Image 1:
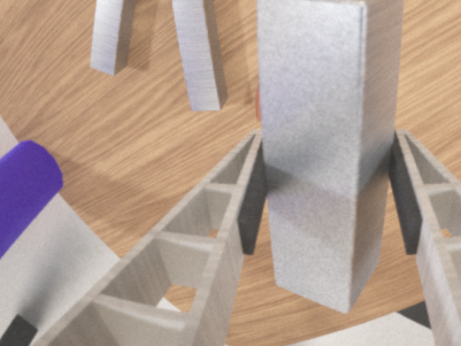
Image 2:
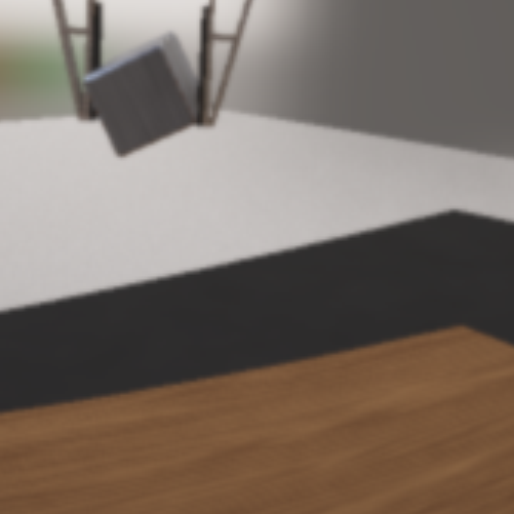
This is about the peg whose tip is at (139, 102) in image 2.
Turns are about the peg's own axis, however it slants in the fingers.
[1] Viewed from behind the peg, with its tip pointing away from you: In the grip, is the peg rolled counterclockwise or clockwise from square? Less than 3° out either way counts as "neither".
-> clockwise
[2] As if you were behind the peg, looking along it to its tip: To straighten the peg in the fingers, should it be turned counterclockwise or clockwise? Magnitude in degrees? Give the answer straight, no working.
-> counterclockwise, 27°
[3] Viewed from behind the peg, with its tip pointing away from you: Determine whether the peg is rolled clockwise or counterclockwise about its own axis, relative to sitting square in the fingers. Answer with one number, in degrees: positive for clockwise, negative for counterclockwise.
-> 27
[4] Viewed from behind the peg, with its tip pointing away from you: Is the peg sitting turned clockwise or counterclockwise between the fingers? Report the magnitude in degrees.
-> clockwise, 27°
